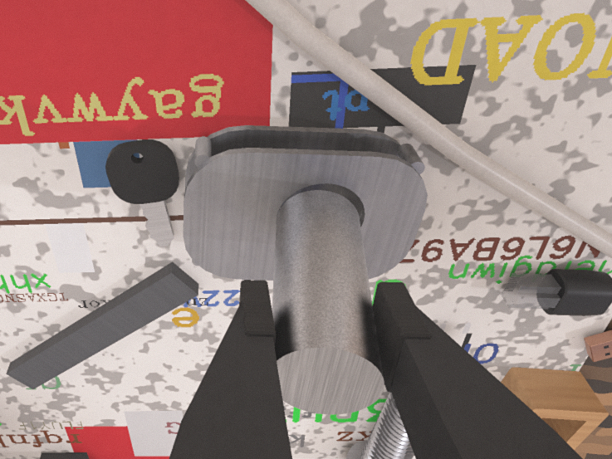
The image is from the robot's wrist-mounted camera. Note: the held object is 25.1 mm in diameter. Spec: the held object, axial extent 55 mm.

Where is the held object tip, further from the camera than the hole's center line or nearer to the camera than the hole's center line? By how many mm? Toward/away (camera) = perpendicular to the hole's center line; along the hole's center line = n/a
0.6 mm nearer
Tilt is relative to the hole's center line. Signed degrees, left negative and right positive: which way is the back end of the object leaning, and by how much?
-8°
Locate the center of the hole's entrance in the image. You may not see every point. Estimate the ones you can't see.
[320, 219]
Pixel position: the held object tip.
[317, 222]
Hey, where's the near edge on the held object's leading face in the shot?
[308, 190]
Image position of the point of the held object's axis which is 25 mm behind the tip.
[320, 282]
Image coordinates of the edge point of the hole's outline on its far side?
[328, 249]
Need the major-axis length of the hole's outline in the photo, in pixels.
89
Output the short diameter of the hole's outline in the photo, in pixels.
66
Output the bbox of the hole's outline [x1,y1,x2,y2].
[276, 183, 364, 251]
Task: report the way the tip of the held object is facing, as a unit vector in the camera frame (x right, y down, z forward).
[0.16, -0.58, 0.80]
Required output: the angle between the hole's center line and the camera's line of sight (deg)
41
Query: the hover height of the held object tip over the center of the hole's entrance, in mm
1.9
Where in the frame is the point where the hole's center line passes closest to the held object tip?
[321, 223]
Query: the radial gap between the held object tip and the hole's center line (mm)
1.2
